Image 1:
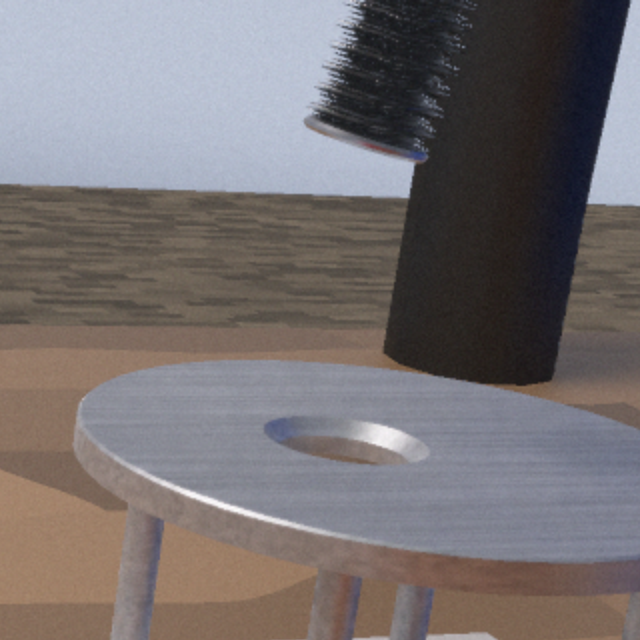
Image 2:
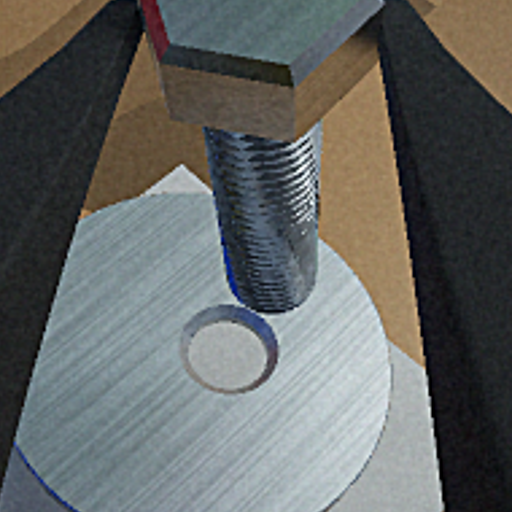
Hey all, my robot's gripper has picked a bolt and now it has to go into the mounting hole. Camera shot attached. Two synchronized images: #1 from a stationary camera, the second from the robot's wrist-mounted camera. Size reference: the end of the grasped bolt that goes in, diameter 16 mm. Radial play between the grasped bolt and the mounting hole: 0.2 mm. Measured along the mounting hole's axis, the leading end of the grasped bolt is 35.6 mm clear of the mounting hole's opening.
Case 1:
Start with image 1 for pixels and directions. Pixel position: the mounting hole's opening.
(345, 439)
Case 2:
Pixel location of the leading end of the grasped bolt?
(363, 143)
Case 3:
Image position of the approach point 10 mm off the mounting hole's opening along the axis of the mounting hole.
(358, 360)
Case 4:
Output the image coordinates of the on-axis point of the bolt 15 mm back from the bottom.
(405, 21)
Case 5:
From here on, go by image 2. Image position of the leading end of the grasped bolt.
(271, 275)
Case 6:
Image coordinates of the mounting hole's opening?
(228, 348)
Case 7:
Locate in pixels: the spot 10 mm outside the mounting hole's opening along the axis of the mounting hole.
(233, 327)
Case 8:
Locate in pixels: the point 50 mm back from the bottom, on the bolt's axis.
(262, 129)
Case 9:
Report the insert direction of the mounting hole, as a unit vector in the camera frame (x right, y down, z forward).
[-0.15, 0.68, 0.72]
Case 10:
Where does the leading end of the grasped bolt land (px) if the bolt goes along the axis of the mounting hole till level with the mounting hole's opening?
(249, 358)
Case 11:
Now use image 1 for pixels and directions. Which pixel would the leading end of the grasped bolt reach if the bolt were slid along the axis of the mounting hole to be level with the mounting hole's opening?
(319, 429)
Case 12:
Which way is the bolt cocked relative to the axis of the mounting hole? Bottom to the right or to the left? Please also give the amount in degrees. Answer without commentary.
left, 10°
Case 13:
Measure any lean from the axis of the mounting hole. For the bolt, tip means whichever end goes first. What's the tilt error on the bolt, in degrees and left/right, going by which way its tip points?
10° left
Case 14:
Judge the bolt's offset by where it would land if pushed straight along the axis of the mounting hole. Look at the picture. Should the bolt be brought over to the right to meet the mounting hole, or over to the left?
right
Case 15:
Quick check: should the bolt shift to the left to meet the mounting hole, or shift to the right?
It should shift to the right.
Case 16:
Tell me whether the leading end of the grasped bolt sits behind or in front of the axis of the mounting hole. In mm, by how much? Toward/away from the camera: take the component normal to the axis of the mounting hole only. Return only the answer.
behind, 3.1 mm
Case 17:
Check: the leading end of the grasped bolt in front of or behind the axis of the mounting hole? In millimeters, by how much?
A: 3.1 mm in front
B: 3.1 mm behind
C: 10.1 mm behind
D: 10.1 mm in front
B
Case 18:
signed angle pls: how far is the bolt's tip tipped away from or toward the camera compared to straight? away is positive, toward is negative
-4°
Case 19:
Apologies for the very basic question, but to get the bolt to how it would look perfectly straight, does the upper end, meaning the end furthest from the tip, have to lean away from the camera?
No
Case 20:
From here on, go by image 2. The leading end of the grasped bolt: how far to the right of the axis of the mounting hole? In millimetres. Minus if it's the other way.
4.5
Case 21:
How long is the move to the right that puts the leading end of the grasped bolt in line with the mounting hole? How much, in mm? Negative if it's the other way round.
-4.5
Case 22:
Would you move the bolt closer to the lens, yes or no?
No
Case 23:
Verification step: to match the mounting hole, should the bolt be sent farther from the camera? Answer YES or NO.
YES
